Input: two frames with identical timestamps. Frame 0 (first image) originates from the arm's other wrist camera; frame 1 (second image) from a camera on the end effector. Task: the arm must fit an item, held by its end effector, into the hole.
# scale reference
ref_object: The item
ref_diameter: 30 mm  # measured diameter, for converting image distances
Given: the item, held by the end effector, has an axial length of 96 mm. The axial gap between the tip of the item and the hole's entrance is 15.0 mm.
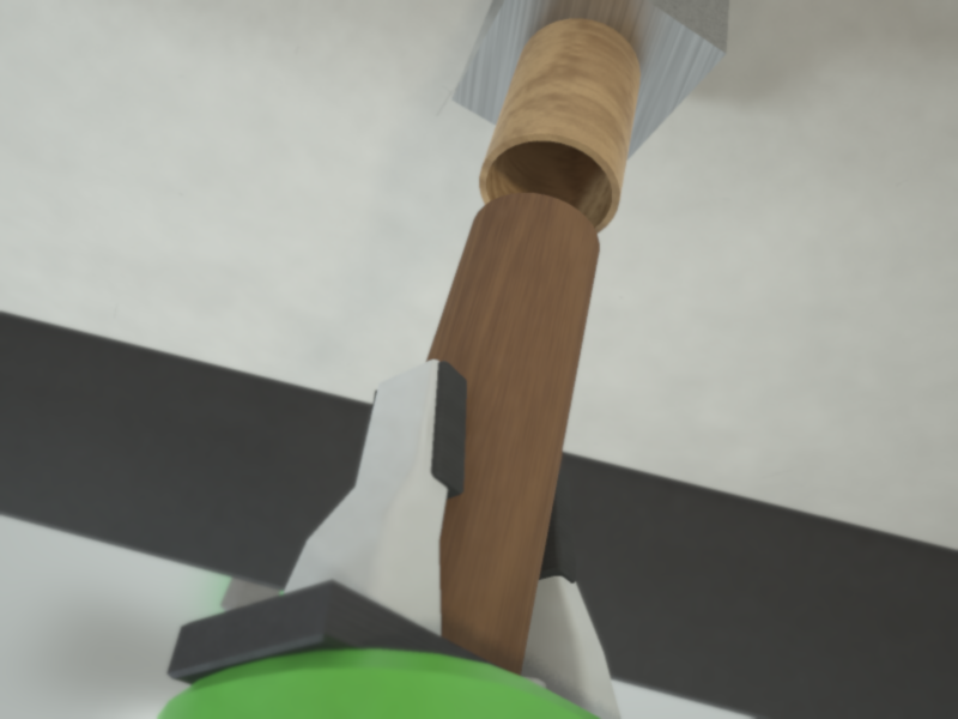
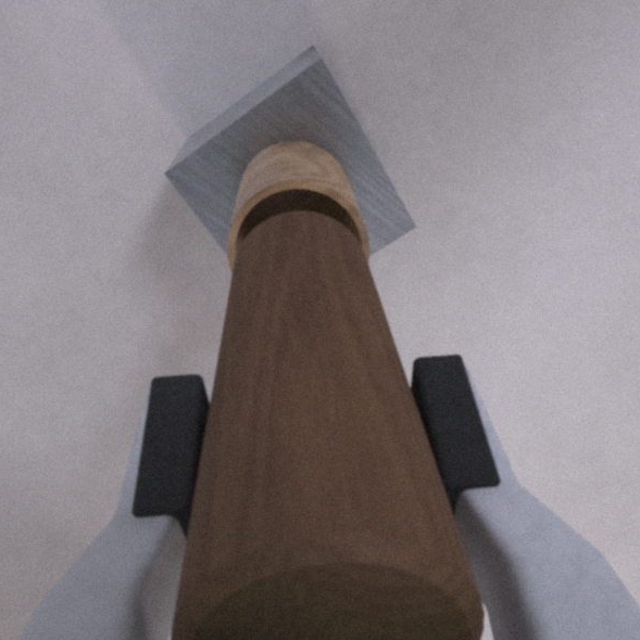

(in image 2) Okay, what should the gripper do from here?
It's lined up and straight, so push it straight in.
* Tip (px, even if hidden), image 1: [535, 237]
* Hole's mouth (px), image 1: [548, 193]
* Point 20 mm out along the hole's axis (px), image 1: [532, 253]
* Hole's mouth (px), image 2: [299, 254]
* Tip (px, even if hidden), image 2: [301, 276]
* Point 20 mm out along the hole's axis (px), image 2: [301, 286]
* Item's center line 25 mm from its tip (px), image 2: [305, 325]
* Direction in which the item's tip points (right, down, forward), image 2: [-0.09, -0.56, 0.82]
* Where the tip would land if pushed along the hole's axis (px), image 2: [299, 253]
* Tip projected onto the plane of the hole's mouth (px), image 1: [547, 193]

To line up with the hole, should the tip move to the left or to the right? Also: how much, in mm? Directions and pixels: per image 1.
0.2 mm right
